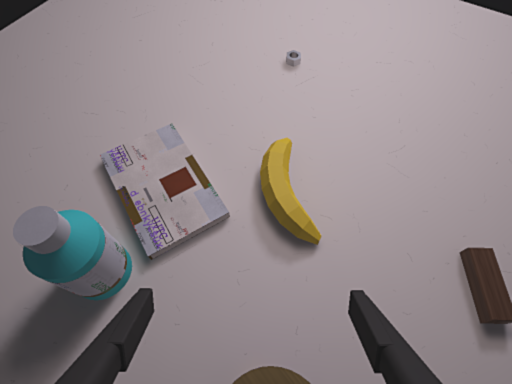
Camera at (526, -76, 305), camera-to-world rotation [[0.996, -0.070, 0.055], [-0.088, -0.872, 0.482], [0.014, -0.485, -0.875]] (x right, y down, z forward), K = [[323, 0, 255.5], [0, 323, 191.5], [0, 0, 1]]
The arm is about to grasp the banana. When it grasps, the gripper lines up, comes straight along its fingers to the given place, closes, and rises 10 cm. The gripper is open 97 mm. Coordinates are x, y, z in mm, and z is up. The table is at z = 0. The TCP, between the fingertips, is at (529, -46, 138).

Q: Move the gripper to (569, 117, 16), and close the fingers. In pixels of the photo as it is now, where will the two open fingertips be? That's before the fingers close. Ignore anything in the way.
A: (231, 162) and (321, 163)

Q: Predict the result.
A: It's held firmly, and lifts cleanly.
